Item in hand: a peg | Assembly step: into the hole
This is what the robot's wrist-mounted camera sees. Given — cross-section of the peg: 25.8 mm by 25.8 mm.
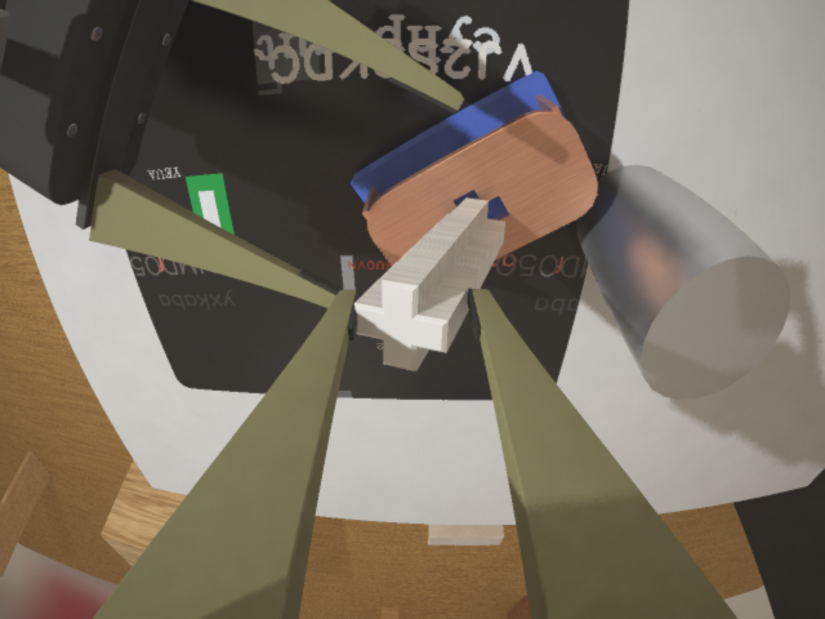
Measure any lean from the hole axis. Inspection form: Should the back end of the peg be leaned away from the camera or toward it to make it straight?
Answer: The back end should be leaned 13° away from the camera.
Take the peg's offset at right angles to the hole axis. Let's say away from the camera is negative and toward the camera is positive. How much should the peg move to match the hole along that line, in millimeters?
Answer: +1.5 mm
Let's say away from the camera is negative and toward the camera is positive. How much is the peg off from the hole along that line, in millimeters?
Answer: -1.5 mm
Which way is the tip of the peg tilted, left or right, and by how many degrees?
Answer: Right, 16 degrees
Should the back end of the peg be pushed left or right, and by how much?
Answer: Right, 16°
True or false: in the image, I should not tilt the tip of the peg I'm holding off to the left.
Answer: False
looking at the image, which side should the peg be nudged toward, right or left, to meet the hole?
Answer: right
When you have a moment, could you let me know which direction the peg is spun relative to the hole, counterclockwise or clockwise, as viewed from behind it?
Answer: Clockwise
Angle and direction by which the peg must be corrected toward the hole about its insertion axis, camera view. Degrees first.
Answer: 32° counterclockwise
